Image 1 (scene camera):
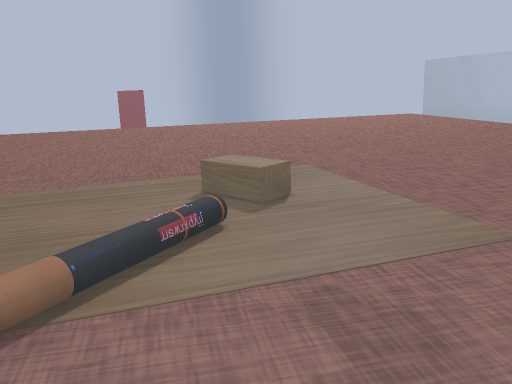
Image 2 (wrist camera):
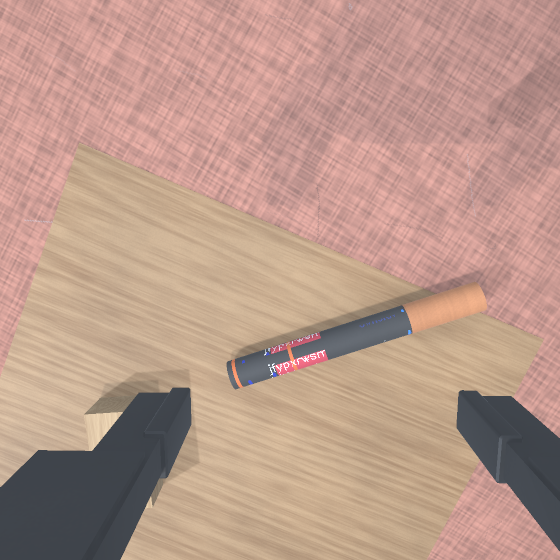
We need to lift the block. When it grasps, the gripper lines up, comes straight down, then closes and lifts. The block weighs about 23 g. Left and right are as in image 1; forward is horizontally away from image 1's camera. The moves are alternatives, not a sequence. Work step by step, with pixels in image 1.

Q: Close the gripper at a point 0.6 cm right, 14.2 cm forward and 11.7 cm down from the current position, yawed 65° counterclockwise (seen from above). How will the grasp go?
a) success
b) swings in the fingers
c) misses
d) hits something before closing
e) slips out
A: Open fingertips: [211, 168] and [236, 187]
Their height above the table: 0.8 cm
Way in: a finger hits the block at [244, 165].
Answer: d

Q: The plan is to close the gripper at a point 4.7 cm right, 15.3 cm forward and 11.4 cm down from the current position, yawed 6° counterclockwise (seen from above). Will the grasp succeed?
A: Open fingertips: [243, 176] and [309, 160]
Their height above the table: 1.2 cm
Way in: a finger hits the block at [248, 162].
Answer: No.

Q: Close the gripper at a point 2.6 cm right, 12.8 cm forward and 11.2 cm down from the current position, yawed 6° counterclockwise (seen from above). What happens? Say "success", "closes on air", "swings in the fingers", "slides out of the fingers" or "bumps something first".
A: Open fingertips: [208, 182] and [284, 164]
Their height above the table: 1.3 cm
Way in: clear.
The fingers overlap it by 0.9 cm from their tips.
Width at the pads: 3.0 cm
Once gripped, the pads press on it head-on.
Weight: about 23 g
Center of mass: [244, 176], 0.2 cm horizontally from the middle of where it's gripped
The pads can hold that.
Answer: success
